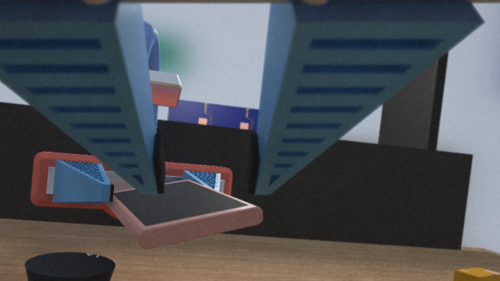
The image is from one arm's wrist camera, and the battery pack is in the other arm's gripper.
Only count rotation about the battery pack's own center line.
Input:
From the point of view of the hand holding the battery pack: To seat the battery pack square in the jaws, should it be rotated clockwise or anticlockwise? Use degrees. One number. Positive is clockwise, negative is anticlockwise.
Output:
-12.9
